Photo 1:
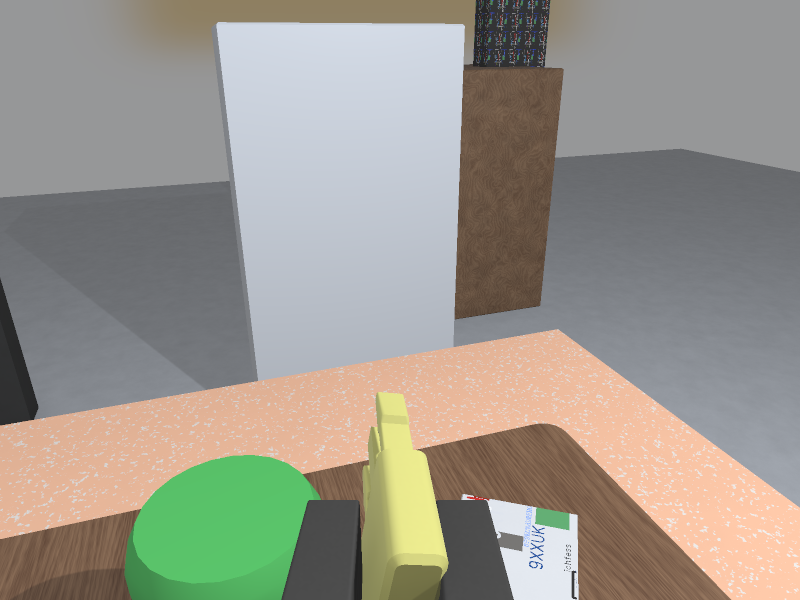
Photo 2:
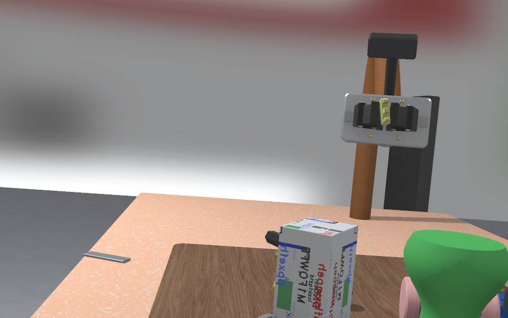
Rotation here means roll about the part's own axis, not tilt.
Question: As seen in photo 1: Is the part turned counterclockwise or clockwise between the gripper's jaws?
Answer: clockwise

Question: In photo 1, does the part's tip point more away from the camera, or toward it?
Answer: away

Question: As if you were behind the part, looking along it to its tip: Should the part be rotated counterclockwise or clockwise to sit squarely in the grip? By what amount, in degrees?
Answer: 9° counterclockwise

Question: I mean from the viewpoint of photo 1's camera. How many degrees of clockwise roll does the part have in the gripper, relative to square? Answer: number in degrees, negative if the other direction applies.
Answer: +9

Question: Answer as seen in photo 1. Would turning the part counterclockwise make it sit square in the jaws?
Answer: yes
